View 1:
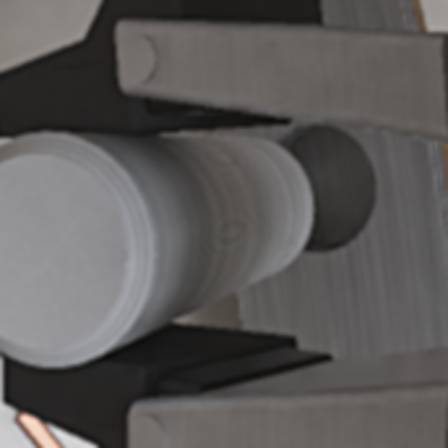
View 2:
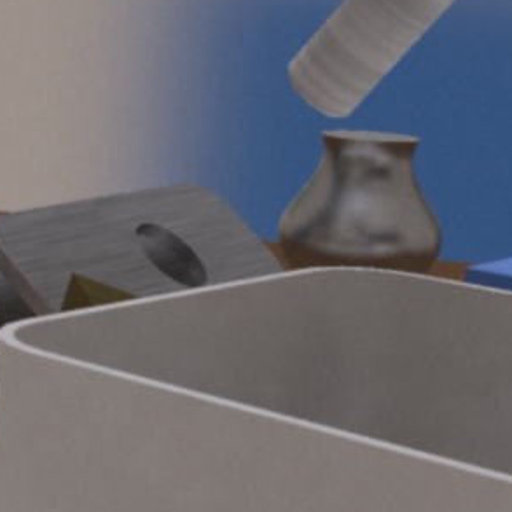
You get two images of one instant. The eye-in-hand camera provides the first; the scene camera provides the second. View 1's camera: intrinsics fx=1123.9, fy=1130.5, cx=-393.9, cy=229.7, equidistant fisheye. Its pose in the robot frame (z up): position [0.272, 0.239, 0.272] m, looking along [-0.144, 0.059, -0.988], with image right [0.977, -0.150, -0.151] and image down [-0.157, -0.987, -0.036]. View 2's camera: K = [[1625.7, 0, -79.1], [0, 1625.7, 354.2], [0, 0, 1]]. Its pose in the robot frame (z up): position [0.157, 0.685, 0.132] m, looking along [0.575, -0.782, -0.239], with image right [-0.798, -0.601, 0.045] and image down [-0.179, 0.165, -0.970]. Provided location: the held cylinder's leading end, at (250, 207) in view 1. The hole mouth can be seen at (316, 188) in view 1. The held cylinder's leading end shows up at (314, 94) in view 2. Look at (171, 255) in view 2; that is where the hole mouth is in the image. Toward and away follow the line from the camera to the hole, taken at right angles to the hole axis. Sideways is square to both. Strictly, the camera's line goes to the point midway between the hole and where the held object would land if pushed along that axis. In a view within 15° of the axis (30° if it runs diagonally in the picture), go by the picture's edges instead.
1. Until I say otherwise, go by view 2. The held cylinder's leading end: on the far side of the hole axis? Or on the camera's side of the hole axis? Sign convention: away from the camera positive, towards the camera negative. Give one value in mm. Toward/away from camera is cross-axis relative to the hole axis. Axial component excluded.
1
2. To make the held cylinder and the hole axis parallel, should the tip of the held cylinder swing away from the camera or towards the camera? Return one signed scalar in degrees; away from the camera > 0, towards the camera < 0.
0
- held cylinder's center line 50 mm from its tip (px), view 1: (156, 227)
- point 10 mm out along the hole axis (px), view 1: (308, 190)
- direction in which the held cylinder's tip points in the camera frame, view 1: [0.72, -0.07, 0.69]
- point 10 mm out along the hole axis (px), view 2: (191, 232)
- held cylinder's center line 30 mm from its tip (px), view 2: (385, 15)
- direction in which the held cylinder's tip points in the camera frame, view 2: [-0.53, 0.65, 0.55]
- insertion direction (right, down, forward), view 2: [-0.53, 0.65, 0.54]
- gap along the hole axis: 67 mm
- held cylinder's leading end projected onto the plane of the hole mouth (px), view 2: (171, 253)
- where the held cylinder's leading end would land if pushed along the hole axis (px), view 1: (319, 191)
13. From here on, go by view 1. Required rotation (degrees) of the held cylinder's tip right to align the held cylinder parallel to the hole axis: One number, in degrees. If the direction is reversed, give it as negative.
0
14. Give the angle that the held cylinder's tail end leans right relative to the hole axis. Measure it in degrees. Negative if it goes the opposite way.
0
